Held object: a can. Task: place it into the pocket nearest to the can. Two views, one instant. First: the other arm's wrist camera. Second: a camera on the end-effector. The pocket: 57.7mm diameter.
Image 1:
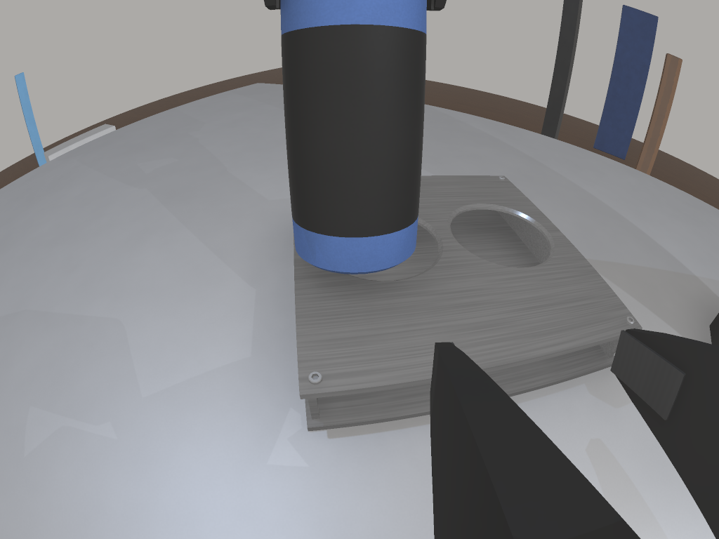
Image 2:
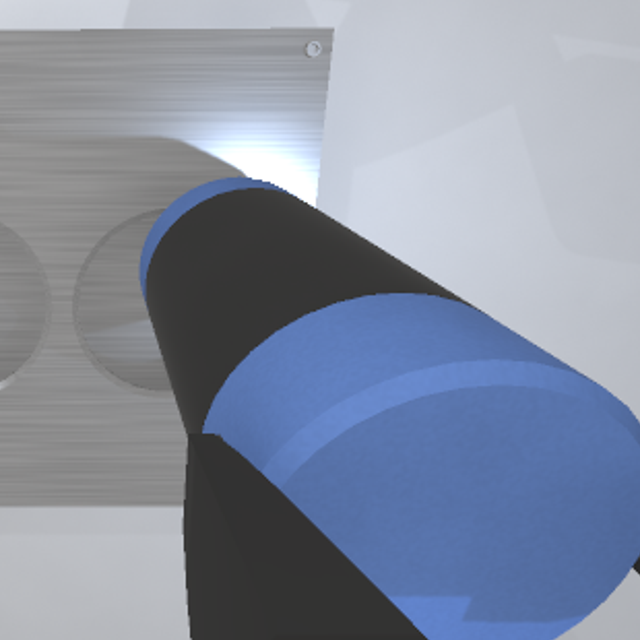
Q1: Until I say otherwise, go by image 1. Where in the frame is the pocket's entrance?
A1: (380, 239)

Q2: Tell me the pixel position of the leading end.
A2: (355, 245)

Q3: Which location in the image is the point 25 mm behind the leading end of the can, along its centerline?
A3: (354, 189)

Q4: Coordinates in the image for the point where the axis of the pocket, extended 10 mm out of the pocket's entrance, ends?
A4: (381, 221)

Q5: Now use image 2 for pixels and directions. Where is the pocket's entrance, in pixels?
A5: (170, 307)

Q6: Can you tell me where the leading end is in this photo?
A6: (227, 265)

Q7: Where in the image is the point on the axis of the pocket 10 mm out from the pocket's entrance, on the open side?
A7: (176, 316)

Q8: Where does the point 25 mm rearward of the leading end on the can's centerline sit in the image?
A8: (252, 297)

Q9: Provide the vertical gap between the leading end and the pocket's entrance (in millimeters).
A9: 8.6

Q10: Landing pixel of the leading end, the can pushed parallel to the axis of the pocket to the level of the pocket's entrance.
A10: (220, 259)

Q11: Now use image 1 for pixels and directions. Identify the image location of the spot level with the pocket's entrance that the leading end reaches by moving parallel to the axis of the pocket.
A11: (355, 260)

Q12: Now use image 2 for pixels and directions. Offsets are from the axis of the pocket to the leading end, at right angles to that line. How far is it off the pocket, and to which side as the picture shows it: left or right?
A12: 14.3 mm to the right

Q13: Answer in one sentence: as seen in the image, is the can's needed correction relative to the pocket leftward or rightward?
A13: Its needed correction is leftward.

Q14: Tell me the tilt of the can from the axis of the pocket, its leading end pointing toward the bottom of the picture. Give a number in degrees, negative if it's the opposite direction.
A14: -8

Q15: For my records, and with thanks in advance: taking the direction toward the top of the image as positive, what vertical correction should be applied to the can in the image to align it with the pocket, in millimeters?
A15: -15.1 mm

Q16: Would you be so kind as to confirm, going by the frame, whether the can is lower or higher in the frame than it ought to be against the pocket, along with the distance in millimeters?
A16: Higher, 15.1 mm

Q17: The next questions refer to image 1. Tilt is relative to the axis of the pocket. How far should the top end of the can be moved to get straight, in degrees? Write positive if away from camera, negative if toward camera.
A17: -8°

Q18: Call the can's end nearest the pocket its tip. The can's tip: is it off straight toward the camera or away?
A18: Toward, by 8°.
